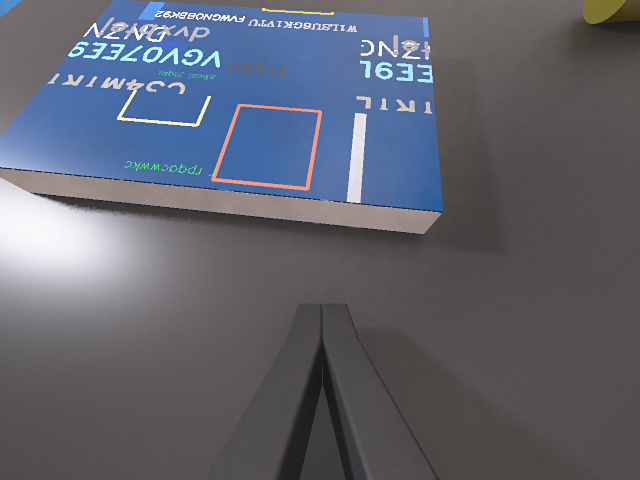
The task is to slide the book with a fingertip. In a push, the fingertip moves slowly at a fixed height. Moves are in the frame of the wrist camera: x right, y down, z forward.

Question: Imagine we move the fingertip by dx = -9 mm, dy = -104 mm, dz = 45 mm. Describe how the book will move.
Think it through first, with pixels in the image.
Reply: The push goes from (322, 325) to (305, 116).
In the image, it goes mostly up.
The center of mass is at (244, 98). Projected to the push's height, it's at (245, 104).
The push's line passes right of the center of mass.
Pushing up, right of the center of mass, turns it counterclockwise.
Answer: It slides, and turns counterclockwise by about 20° (seen from above).

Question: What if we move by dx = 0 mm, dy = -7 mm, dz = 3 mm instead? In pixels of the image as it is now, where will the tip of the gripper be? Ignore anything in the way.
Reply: (321, 305)

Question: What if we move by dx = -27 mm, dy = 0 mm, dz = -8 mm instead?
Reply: (247, 333)

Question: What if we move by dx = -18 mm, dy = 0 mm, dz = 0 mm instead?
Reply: (276, 325)

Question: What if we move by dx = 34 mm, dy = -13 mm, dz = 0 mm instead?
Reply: (409, 293)
